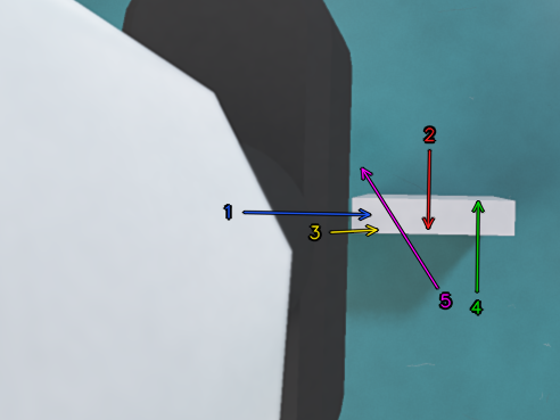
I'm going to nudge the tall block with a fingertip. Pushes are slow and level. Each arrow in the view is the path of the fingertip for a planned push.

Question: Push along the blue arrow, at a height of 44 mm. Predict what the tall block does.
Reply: It slides along with almost no turn.
